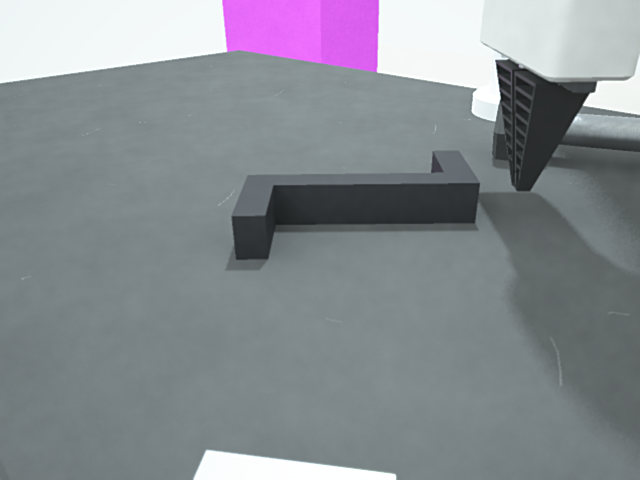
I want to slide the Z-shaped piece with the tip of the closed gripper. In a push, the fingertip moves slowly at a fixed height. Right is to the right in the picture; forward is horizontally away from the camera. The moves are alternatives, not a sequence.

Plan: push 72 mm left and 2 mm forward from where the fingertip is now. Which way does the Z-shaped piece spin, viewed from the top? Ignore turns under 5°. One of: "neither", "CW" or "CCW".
neither

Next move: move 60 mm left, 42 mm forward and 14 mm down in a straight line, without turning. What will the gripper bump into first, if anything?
The Z-shaped piece

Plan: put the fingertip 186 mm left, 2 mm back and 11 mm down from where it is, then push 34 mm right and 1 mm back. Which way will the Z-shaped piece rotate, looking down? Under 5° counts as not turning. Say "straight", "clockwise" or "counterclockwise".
straight

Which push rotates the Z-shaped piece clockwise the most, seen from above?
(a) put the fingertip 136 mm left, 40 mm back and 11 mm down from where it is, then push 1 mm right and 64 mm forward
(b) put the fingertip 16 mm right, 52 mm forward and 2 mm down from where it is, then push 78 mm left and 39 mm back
(a)

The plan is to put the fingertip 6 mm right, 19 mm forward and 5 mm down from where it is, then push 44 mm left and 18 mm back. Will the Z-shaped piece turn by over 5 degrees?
No

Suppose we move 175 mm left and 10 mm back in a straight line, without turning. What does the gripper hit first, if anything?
The Z-shaped piece

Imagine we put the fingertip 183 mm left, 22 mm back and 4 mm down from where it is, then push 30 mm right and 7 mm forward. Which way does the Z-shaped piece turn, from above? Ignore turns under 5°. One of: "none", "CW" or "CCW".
none

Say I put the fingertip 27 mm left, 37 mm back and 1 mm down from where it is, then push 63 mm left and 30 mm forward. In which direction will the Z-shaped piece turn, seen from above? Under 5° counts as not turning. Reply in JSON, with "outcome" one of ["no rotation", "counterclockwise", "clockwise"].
{"outcome": "counterclockwise"}

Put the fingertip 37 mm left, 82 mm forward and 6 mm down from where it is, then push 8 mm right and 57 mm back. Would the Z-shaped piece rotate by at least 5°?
Yes.

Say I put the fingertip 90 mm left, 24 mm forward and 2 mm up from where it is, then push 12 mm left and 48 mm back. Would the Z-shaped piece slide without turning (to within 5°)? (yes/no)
yes
